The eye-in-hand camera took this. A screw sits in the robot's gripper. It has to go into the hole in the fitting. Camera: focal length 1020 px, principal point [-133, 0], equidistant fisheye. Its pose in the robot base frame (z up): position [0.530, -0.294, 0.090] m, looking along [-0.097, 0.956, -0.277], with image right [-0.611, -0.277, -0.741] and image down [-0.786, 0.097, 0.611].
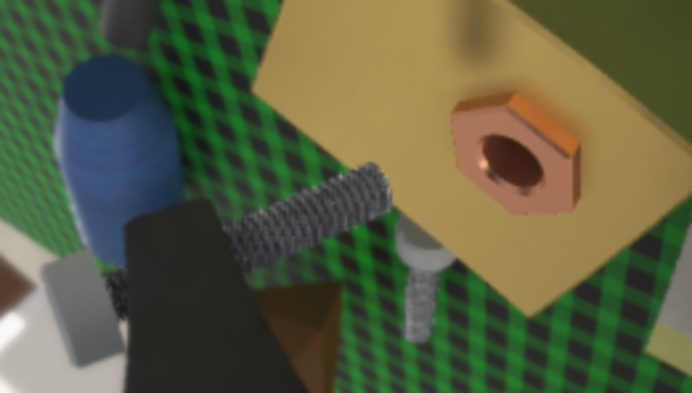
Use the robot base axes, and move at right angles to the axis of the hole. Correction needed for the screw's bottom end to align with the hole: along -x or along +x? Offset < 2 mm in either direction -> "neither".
-x
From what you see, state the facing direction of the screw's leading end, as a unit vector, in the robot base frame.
[-0.30, -0.34, -0.89]
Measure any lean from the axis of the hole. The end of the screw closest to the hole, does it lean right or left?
It leans right.
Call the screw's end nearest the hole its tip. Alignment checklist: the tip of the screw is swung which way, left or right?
right
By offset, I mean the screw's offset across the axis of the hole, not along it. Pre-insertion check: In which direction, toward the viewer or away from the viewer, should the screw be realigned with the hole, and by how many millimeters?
Toward the viewer, 5.0 mm
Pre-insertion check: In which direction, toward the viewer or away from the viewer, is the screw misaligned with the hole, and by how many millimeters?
Away from the viewer, 5.0 mm
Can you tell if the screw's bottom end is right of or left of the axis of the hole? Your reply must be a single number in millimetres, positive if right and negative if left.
-10.2
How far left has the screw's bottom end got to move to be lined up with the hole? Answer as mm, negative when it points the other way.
-10.2
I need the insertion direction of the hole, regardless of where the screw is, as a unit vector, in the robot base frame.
[0.00, 0.00, -1.00]
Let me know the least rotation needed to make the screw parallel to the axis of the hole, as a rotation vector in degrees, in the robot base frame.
[21, -18, 0]
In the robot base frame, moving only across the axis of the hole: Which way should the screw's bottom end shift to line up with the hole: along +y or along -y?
-y
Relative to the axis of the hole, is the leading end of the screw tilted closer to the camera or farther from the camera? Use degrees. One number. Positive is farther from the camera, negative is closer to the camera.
-5
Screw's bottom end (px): [380, 186]
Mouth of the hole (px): [509, 165]
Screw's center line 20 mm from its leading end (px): [210, 259]
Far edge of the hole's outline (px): [497, 181]
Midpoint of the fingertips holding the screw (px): [176, 239]
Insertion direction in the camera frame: [0.74, -0.61, 0.28]
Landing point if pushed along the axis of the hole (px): [421, 131]
